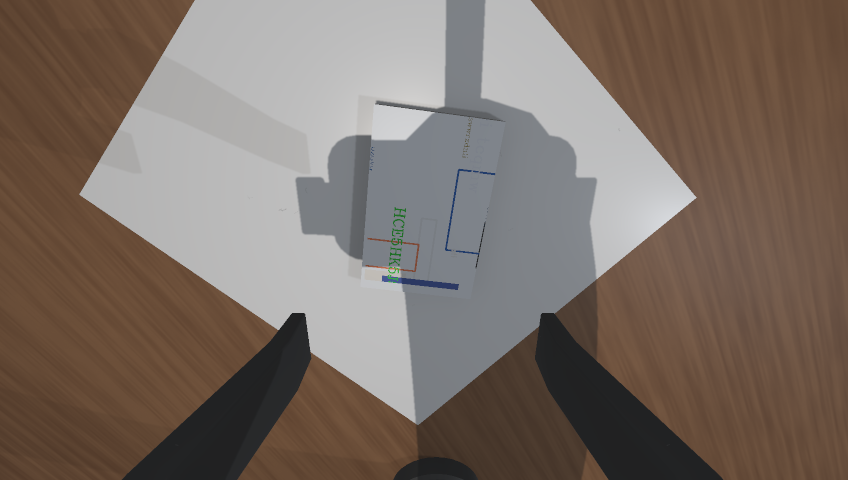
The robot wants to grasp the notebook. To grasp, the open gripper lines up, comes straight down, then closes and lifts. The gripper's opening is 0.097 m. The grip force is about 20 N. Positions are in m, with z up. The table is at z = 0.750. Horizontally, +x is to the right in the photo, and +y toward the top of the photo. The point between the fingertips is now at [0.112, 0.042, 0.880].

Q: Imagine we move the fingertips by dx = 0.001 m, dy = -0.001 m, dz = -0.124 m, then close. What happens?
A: It's held firmly, and lifts cleanly.
